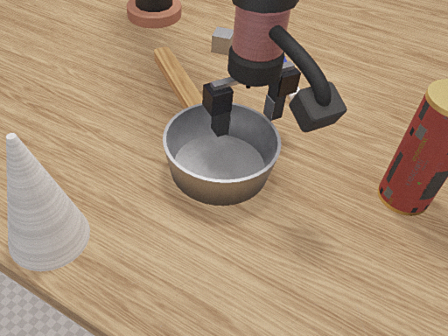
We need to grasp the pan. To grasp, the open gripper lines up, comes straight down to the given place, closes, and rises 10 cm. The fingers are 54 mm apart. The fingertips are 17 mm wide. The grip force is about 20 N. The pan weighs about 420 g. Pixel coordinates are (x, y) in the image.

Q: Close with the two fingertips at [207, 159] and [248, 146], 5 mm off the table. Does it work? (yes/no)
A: no
